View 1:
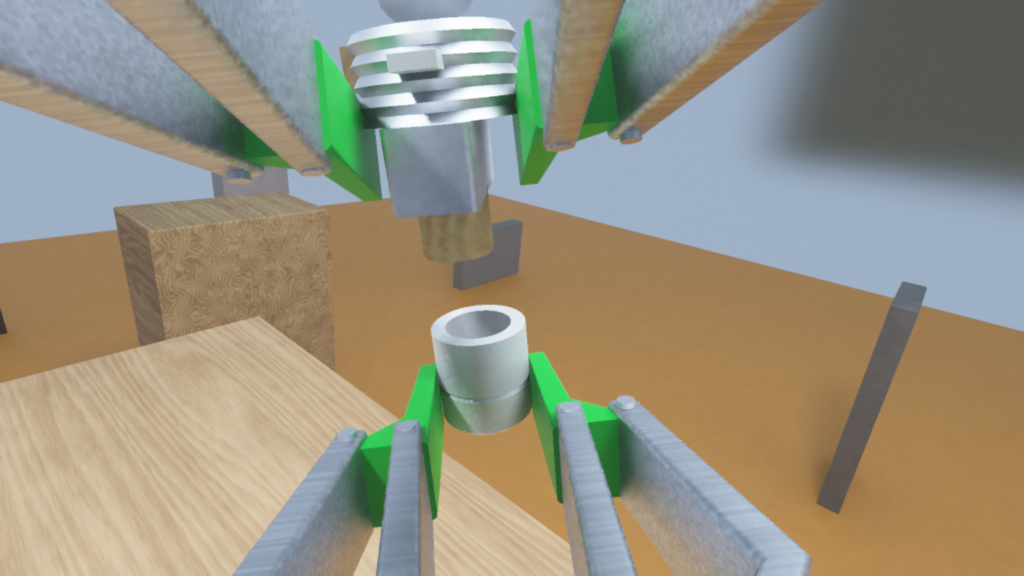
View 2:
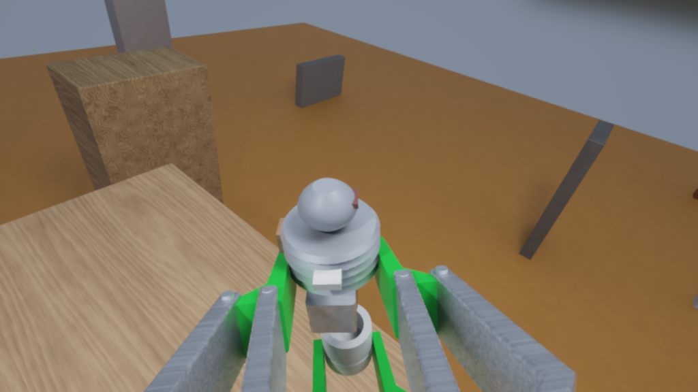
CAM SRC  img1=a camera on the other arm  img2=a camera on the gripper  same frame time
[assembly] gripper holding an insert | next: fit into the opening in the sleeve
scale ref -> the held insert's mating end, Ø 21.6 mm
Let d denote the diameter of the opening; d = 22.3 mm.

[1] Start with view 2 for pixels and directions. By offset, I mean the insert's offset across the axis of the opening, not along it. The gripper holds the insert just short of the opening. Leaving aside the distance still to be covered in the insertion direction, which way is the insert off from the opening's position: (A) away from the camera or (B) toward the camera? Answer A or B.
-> B
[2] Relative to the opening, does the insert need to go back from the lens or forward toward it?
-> Back from the lens, 5 mm.
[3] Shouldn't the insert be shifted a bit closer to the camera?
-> No
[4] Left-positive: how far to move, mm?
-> -3 mm
